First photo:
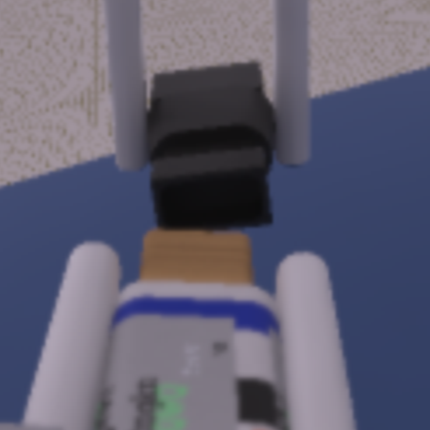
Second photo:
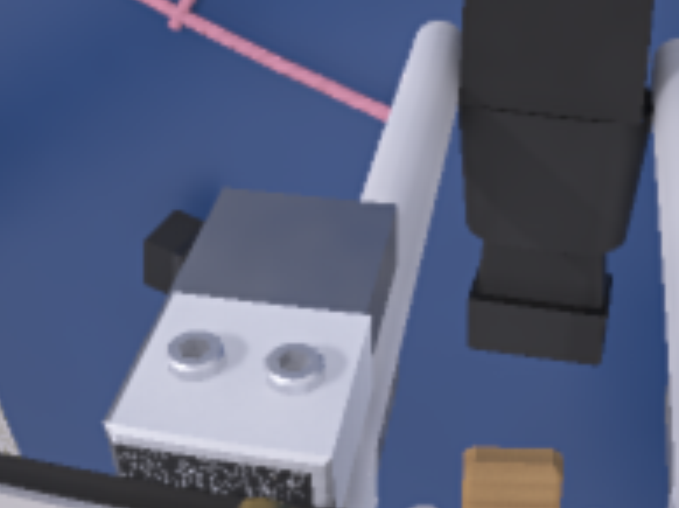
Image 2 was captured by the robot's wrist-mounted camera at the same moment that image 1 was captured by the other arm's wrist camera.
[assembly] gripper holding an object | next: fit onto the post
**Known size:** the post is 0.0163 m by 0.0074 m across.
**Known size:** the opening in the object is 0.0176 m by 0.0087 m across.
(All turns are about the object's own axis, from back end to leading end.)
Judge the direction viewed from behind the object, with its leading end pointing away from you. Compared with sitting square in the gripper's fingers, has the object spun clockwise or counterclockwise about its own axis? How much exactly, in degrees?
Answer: Clockwise, 5 degrees

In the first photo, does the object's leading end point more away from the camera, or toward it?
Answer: Toward

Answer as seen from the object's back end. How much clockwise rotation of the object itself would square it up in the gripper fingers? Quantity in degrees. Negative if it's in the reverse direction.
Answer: -5

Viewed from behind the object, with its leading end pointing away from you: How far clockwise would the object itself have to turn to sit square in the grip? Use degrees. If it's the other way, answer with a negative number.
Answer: -5

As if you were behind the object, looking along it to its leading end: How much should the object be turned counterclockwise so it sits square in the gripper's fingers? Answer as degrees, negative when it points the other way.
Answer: +5

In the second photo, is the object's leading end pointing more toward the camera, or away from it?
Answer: Away
